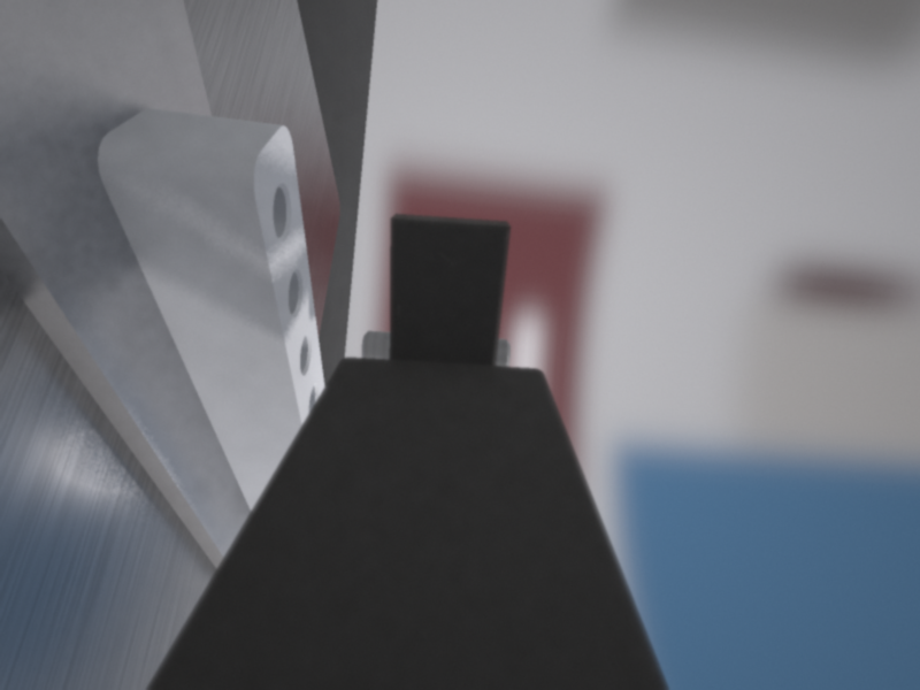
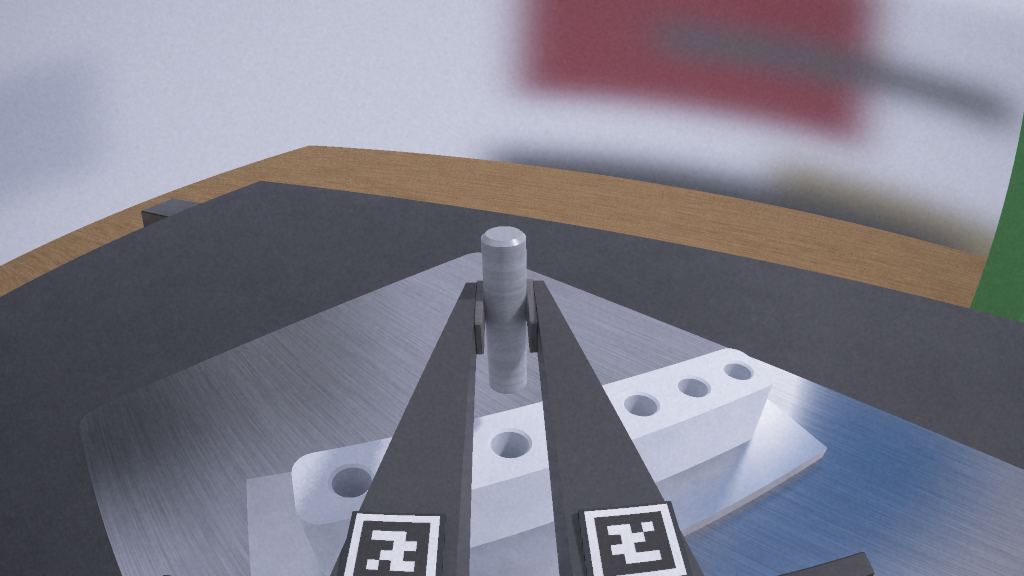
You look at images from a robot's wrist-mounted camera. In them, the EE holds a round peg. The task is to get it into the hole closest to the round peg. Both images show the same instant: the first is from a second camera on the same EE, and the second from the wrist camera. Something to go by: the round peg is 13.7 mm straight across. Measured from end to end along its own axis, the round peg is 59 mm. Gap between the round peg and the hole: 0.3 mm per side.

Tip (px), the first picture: [364, 347]
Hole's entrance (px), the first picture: [306, 354]
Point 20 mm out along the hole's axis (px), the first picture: [358, 358]
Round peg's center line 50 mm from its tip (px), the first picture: [486, 354]
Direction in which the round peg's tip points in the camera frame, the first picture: [-1.00, -0.06, -0.03]
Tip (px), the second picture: [507, 384]
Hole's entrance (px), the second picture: [509, 442]
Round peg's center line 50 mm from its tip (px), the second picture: [504, 260]
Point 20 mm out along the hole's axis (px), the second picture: [511, 401]
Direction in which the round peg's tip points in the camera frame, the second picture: [0.01, 0.87, 0.49]
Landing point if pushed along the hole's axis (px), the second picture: [506, 426]
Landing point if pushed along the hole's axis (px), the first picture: [311, 342]
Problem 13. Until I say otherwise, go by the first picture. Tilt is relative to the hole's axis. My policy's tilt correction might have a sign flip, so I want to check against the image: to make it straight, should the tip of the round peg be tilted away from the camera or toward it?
The tip should be tilted toward the camera.
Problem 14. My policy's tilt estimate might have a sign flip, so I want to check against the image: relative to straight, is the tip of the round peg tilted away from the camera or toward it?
The tip is tilted away from the camera.
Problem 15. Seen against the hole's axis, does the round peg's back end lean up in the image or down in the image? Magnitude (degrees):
Up, 1 degree
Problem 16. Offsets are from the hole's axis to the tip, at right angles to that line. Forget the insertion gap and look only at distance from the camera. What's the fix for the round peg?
Move it toward the camera.
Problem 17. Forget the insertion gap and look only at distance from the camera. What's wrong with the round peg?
Too far from the camera.
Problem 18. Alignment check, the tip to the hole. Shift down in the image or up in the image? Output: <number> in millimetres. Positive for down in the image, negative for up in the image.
4.8
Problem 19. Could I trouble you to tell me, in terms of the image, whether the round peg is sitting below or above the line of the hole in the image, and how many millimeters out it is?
Above, 4.8 mm
